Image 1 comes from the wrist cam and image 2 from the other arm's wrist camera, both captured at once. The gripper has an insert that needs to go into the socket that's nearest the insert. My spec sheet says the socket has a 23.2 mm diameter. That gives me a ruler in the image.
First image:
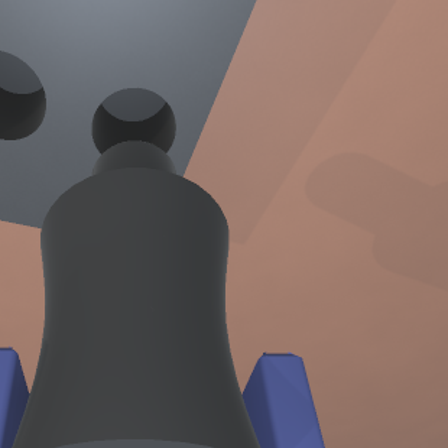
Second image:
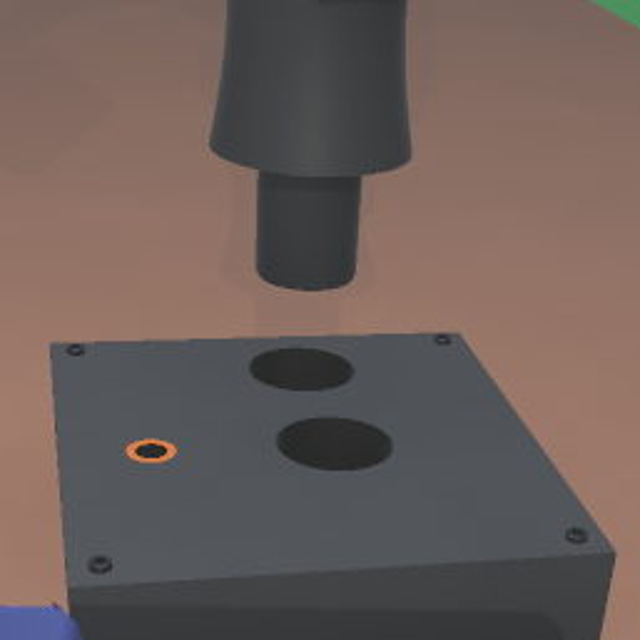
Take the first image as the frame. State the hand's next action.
It's lined up and straight, so guide it straight in.
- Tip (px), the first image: (133, 178)
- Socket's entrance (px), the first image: (133, 131)
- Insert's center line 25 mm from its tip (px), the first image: (134, 248)
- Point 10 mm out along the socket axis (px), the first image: (133, 152)
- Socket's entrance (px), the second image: (301, 368)
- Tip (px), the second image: (305, 273)
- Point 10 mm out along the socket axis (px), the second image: (303, 325)
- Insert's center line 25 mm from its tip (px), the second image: (310, 151)
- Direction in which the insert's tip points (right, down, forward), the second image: [-0.06, 0.83, 0.55]
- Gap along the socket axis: 21 mm
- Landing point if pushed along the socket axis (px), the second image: (301, 368)
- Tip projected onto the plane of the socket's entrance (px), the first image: (133, 131)
